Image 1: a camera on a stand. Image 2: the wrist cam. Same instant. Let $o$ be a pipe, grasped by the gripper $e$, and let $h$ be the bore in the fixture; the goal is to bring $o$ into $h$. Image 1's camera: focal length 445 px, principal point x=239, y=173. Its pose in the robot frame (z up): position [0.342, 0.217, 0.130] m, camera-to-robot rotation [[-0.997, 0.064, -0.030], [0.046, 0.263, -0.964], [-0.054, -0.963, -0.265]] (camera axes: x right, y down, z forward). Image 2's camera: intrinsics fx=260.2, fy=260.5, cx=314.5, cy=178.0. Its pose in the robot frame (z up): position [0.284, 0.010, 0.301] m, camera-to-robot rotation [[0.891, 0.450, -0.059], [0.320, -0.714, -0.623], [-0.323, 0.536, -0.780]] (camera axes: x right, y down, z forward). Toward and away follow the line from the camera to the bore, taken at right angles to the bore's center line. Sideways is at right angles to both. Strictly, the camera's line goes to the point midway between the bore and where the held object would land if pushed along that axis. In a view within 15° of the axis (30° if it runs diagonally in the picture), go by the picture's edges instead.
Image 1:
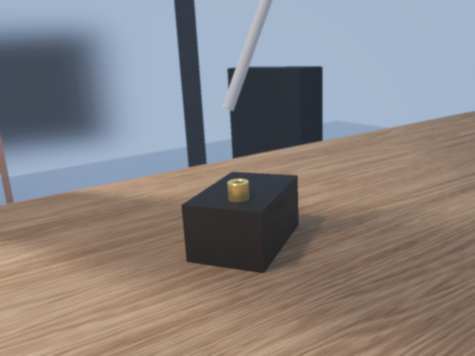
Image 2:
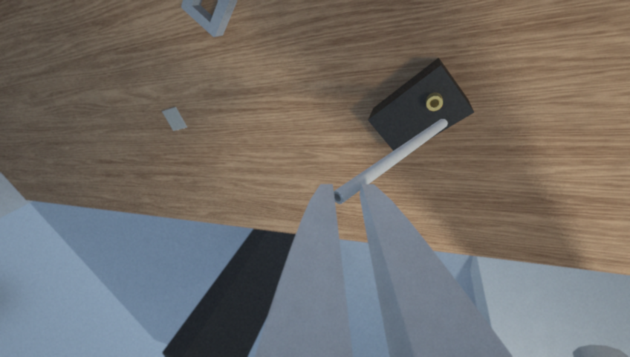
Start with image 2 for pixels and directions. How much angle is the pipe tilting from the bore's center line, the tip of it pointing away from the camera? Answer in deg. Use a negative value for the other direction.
10
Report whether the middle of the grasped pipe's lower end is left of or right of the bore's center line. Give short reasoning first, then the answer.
Tip at x=442, y=123, bore at x=434, y=103
Gap along the axis ≈ 46.1 mm
Pushed straight in, it lands at x=439, y=103
Its miss has a component of 5.0 px right
Scale that way ≈ 1.27 px/mm
Offset = 5.0 / 1.27 = 3.9 mm
=> Right
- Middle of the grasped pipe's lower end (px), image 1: x=227, y=109
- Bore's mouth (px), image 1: x=238, y=181
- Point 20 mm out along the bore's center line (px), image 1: x=236, y=150
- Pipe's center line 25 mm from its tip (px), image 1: x=241, y=69
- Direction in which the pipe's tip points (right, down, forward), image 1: [-0.34, 0.94, 0.10]
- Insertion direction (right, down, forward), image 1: [0.05, 0.96, 0.27]
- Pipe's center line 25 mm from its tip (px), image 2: x=428, y=133
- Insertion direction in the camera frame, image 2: [0.32, -0.54, 0.78]
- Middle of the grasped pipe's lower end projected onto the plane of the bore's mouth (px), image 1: x=232, y=182
